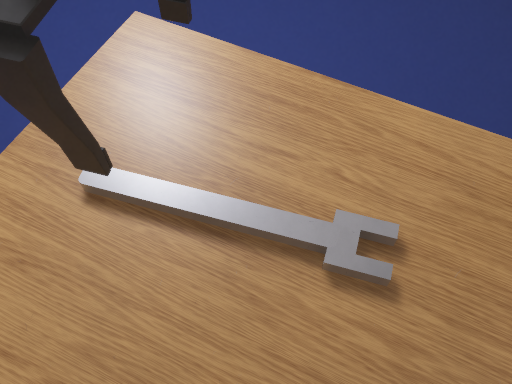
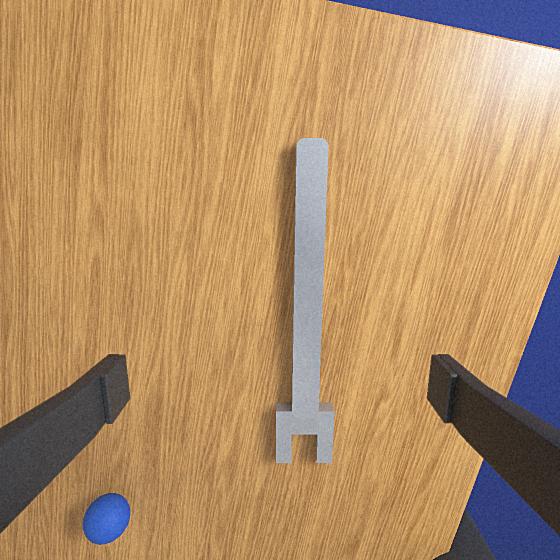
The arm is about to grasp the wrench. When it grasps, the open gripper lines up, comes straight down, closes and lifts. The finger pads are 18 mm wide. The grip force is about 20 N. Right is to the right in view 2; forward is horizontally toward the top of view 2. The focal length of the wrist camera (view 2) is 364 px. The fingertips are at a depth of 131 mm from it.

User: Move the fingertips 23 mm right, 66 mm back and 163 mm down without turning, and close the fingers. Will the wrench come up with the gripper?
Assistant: Yes

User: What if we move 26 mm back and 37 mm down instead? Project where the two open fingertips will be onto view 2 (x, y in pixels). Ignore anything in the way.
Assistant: [165, 387] and [392, 387]

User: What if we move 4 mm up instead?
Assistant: [123, 382] and [433, 382]

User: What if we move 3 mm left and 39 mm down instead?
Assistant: [154, 333] and [387, 333]

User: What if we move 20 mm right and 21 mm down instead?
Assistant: [196, 350] and [455, 350]
